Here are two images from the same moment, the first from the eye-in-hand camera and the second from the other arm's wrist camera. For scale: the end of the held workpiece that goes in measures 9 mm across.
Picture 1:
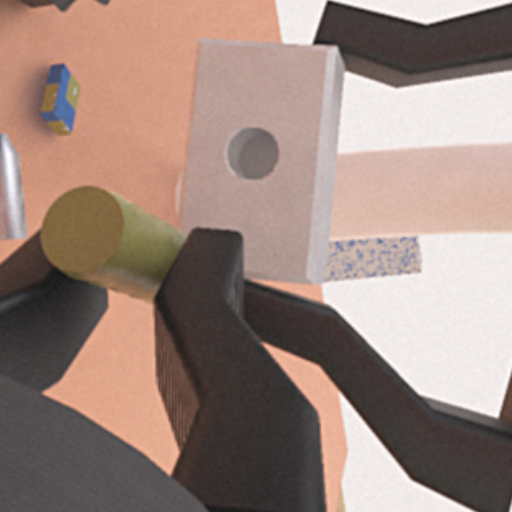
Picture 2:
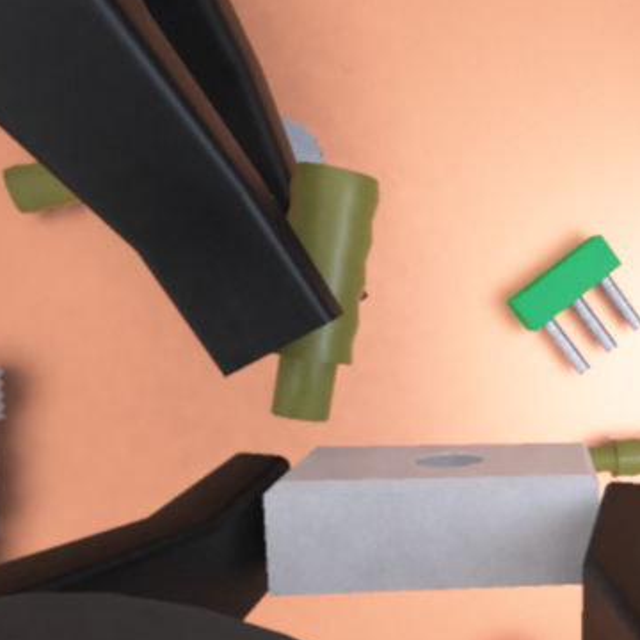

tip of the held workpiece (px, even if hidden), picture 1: (183, 275)
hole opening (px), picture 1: (252, 153)
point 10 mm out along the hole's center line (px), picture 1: (239, 146)
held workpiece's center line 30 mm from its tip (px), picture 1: (111, 242)
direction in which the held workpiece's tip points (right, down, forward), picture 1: [0.17, 0.28, 0.94]
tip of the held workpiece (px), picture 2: (299, 417)
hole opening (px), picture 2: (449, 459)
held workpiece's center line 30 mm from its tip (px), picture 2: (329, 231)
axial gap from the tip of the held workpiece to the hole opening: 5.4 mm
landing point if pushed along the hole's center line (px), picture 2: (301, 450)
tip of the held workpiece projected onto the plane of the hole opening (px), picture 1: (192, 275)
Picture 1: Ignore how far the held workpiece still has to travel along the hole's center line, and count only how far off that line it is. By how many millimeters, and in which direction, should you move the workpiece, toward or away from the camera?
6.4 mm toward the camera
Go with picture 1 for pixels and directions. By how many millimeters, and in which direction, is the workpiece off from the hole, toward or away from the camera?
6.4 mm away from the camera
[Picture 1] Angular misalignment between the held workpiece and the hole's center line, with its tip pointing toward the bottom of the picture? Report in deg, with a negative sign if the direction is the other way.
+10
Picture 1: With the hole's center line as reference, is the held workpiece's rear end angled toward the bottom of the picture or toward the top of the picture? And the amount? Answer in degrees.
up, 10°
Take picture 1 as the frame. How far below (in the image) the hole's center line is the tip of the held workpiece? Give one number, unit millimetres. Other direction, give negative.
+25.0
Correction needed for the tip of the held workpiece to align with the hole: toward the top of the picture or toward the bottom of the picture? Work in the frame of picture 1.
up
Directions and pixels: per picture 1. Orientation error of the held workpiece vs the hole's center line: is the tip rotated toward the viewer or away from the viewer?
toward
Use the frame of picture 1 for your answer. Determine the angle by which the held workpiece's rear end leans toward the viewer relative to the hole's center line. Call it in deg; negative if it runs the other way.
-6
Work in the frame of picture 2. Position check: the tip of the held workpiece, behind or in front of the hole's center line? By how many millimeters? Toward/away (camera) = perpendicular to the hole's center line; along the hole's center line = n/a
behind, 12.9 mm
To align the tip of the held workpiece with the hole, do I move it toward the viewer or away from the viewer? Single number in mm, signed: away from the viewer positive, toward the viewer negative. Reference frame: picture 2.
-12.9
